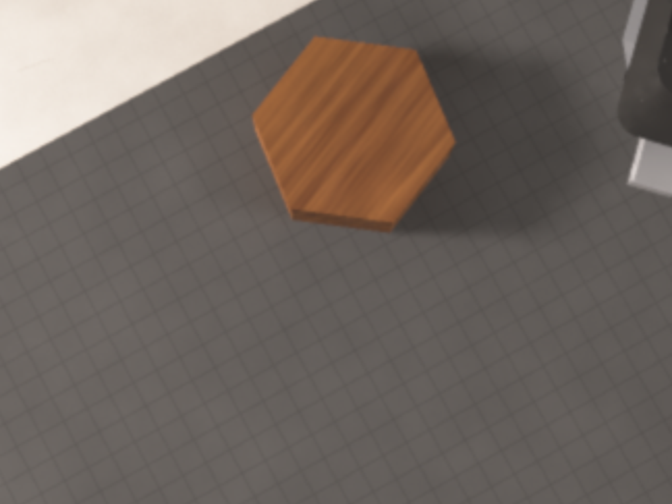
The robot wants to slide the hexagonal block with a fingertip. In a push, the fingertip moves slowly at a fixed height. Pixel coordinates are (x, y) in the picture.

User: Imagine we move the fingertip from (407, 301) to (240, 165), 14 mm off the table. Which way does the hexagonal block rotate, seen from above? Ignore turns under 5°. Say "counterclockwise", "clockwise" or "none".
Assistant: clockwise
